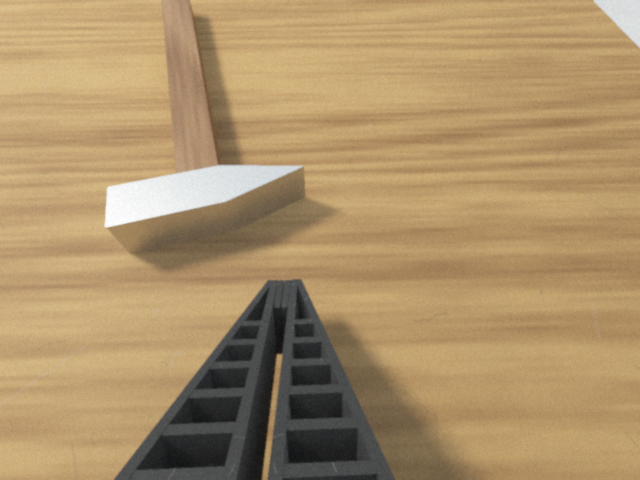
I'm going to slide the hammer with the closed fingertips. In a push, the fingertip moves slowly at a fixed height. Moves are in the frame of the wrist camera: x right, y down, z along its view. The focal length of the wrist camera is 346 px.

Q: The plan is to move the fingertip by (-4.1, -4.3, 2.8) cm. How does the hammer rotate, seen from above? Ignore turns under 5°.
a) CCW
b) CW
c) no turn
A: c

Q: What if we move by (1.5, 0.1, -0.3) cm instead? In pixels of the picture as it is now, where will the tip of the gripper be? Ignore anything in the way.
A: (329, 306)

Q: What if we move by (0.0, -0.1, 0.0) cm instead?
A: (285, 298)
